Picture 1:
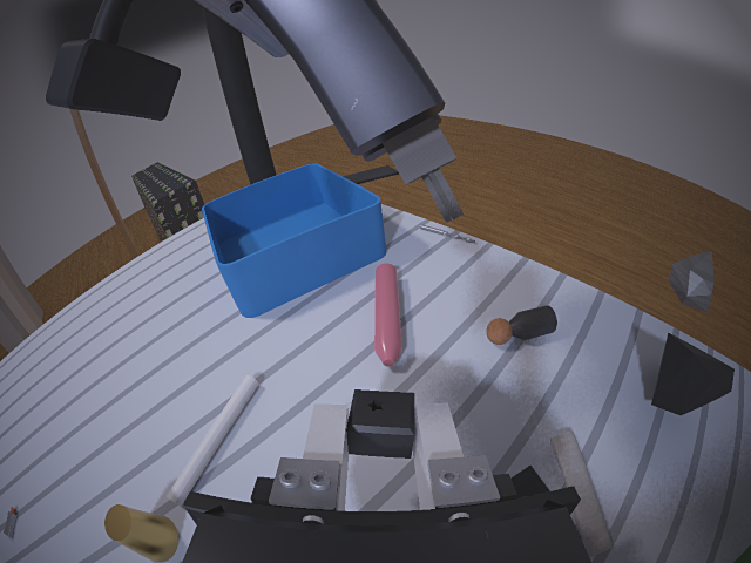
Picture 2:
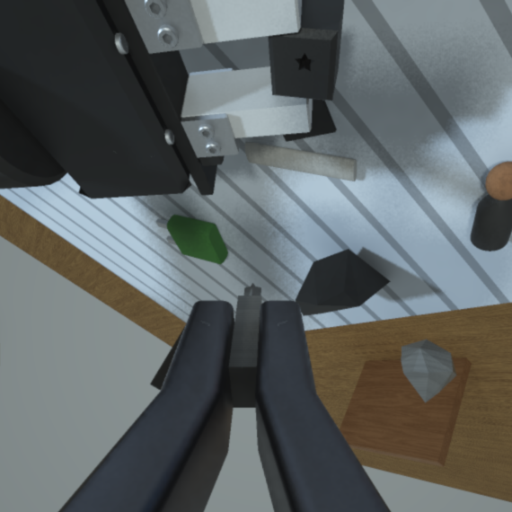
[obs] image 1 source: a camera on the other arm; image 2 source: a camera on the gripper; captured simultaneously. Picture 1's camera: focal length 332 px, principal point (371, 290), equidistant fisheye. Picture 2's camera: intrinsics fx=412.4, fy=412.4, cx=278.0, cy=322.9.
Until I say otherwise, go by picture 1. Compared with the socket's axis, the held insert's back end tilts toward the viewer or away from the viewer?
away
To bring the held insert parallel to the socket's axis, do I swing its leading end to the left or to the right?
left
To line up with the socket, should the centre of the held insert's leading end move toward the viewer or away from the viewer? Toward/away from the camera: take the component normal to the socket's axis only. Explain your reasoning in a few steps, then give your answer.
Picture 1: leading end at (455, 217), socket at (376, 405)
Picture 2: leading end at (253, 289), socket at (304, 62)
Let g be the gap along the axis, d the offset away from picture 1's camera, and s the offset to the right in picture 1
s ≈ 19.6 mm
In picture 1 it looks 41.4 mm out along the axis: 0.67 g + 0.73 d - 0.09 s = 41.4
In picture 2 it looks 0.5 mm across the axis (right is positive): 0.98 d + 0.19 s = 0.5
Solving: g = 68.0 mm, d = -3.3 mm
Answer: away
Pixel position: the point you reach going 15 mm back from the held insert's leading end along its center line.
(425, 161)
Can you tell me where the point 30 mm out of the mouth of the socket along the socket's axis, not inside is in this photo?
(375, 337)
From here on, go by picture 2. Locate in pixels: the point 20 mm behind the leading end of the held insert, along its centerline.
(249, 334)
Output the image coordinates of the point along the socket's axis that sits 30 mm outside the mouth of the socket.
(286, 139)
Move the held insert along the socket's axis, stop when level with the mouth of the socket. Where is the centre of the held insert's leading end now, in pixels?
(293, 115)
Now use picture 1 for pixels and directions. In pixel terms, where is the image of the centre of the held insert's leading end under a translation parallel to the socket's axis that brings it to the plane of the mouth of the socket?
(431, 415)
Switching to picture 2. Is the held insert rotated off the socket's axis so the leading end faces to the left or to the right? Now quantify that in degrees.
5° left
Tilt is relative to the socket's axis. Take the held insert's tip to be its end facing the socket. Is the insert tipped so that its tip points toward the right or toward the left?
Its tip points toward the left.
